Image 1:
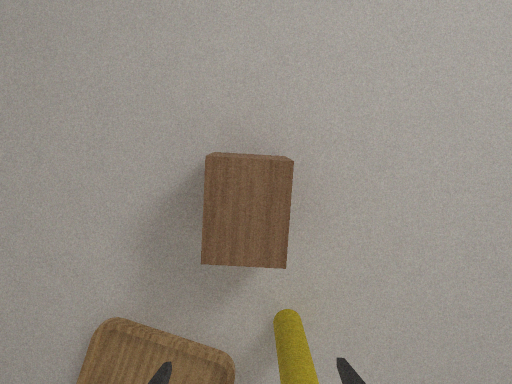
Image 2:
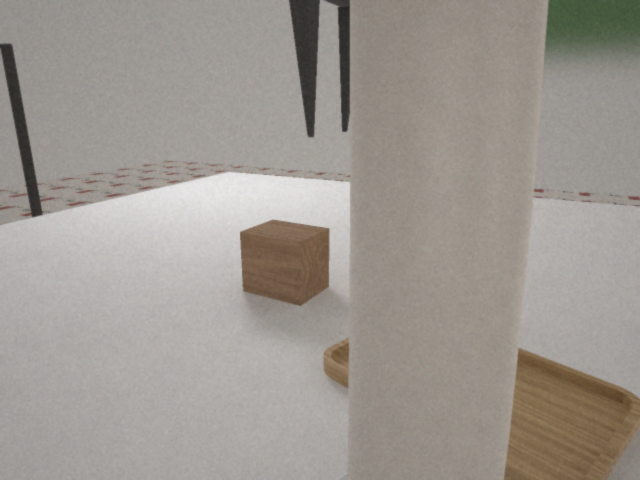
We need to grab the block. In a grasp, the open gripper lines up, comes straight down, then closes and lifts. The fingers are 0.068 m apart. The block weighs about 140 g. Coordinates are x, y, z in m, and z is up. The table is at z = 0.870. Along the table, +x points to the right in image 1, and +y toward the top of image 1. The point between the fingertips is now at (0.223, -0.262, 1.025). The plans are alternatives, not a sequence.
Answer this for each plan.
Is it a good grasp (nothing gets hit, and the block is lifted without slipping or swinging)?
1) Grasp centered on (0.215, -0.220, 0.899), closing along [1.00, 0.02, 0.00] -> Yes
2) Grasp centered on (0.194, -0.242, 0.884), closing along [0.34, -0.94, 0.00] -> No
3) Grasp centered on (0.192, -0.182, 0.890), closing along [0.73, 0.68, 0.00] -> No
